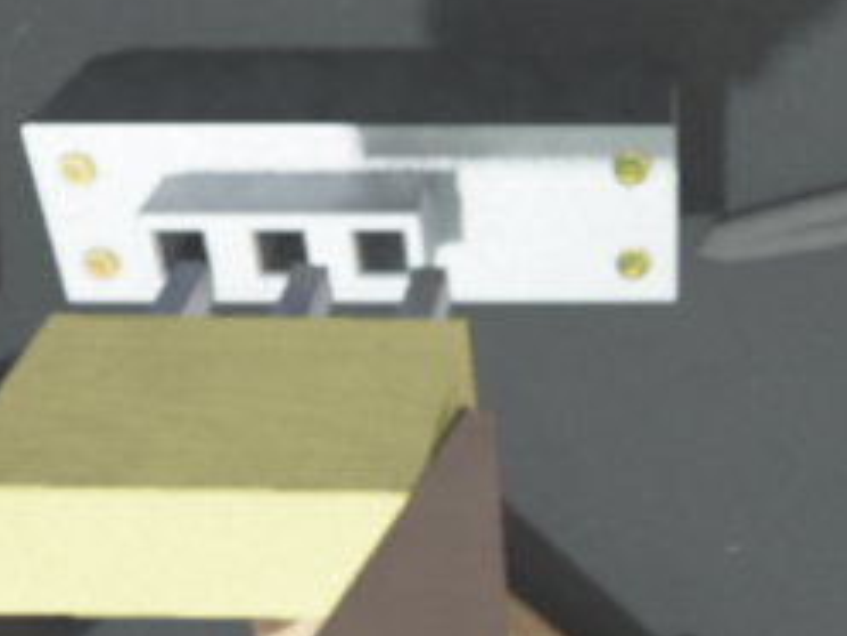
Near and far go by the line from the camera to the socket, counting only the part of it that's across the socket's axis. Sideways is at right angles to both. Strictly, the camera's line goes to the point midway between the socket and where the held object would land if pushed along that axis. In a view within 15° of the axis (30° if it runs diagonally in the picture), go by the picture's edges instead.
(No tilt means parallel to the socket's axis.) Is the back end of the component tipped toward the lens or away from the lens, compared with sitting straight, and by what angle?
Away from the lens, 3.2°

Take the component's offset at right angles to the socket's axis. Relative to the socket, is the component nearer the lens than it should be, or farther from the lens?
Nearer

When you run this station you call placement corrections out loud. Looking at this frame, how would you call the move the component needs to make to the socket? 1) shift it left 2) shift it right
1

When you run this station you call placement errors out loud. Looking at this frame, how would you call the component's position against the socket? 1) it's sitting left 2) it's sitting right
2

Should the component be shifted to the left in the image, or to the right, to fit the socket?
It should be shifted to the left.
